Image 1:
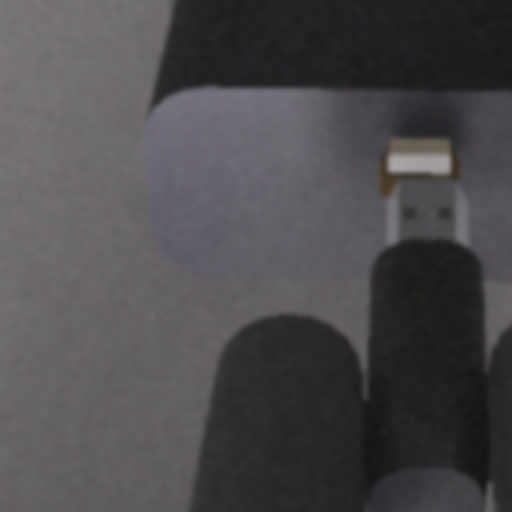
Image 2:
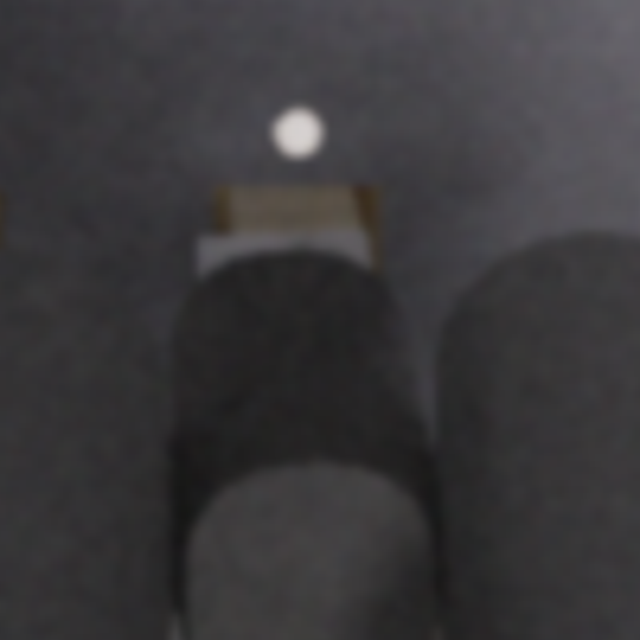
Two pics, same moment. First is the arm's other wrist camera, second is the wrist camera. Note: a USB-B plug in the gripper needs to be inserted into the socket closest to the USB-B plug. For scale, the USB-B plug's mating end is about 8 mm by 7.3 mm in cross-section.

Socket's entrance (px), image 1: [419, 168]
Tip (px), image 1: [428, 206]
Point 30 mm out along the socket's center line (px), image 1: [417, 371]
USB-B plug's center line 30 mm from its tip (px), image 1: [427, 423]
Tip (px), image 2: [282, 306]
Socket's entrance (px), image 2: [297, 261]
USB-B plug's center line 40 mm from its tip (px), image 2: [312, 603]
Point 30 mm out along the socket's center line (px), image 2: [319, 452]
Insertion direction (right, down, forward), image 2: [-0.05, -0.13, 0.99]
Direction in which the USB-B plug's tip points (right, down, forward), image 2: [-0.05, -0.13, 0.99]
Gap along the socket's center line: 6.7 mm
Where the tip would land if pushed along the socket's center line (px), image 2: [278, 268]
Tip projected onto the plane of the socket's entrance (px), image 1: [428, 165]

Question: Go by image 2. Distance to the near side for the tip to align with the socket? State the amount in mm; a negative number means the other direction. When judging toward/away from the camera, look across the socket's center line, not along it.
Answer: 0.2

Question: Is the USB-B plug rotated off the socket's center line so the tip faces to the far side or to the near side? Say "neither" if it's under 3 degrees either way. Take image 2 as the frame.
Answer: neither
